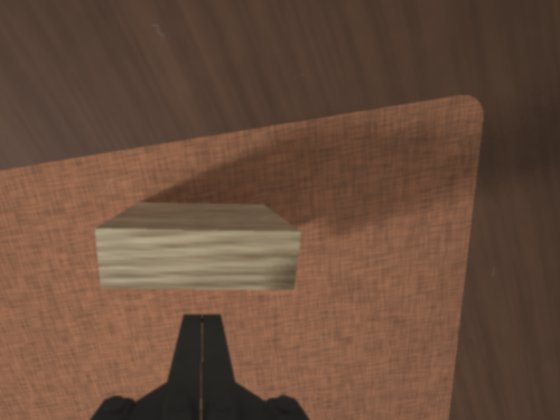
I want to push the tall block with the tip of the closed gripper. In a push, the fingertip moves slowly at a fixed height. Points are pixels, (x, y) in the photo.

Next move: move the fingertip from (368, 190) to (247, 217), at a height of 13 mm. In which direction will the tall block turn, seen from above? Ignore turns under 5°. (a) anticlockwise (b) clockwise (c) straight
c
